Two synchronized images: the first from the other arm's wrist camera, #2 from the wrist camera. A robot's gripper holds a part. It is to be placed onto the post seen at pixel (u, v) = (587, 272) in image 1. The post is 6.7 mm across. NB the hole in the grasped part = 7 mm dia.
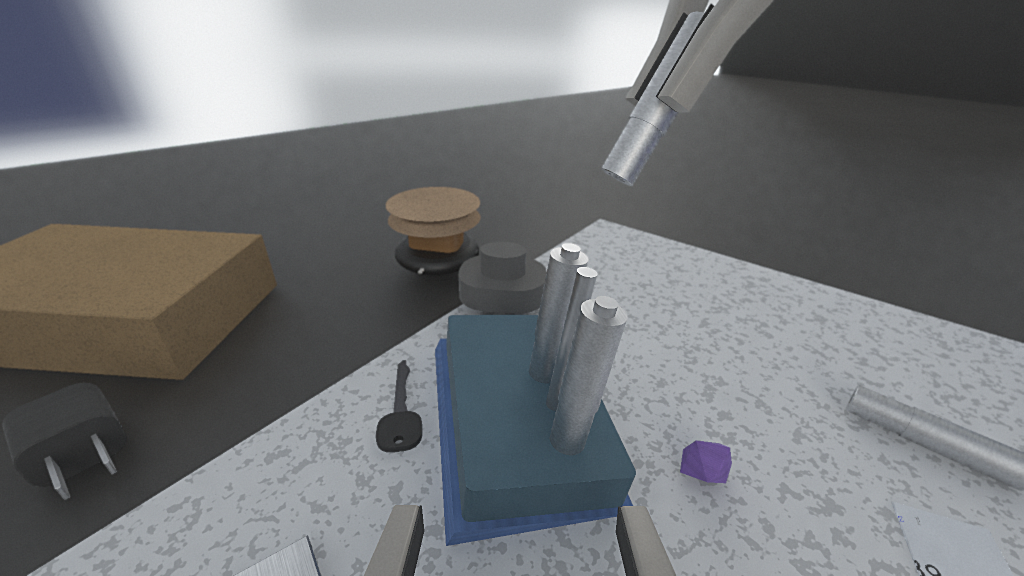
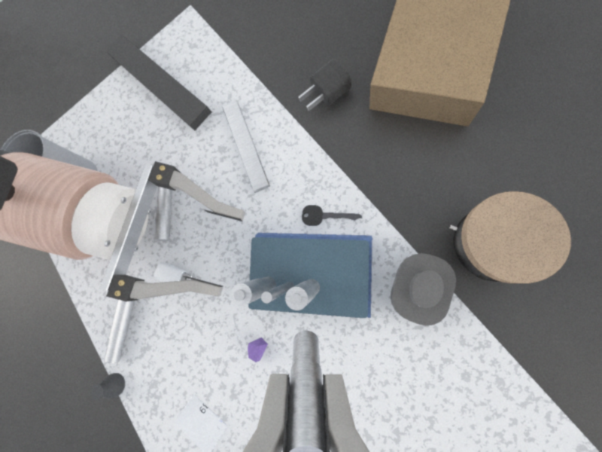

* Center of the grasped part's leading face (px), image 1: (616,177)
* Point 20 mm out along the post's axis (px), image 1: (601,213)
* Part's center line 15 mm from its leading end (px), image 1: (639,138)
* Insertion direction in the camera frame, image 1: [-0.13, 0.85, 0.51]
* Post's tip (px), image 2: (266,297)
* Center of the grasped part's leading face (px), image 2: (306,340)
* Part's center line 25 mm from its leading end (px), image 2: (306,381)
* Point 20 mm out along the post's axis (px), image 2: (254,303)
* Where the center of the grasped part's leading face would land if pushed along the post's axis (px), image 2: (313,328)
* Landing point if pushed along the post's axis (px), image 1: (601,235)

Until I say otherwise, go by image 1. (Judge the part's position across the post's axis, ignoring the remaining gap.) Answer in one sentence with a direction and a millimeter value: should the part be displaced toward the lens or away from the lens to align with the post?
It should be displaced 33 mm toward the lens.

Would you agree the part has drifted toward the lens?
No

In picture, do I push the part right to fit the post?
No

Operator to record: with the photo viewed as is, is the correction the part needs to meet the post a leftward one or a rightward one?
Leftward

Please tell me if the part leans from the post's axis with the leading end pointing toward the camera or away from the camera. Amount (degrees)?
20.9° toward

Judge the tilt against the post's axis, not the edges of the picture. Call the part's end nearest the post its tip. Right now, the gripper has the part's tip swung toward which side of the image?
Left

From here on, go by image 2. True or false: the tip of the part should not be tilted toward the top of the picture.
True

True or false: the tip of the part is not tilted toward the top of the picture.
False
